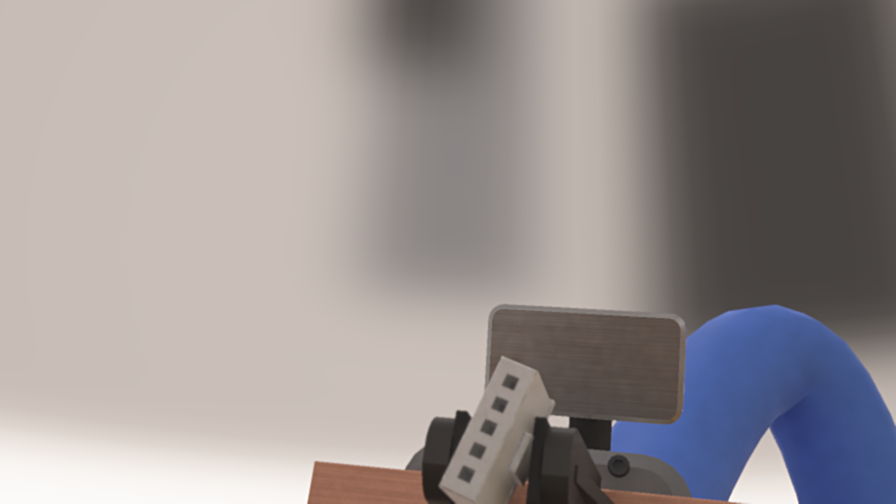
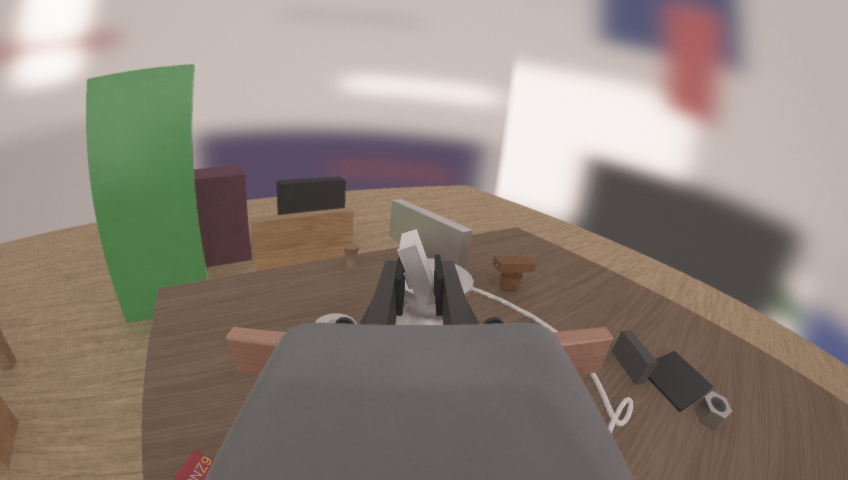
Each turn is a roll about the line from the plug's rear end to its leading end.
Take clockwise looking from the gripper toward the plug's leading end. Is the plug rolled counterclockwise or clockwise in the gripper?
Counterclockwise

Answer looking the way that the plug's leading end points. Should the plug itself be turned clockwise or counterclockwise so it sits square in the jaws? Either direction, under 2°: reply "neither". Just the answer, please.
Clockwise

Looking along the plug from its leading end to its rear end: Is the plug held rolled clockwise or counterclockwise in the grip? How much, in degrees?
Clockwise, 19°
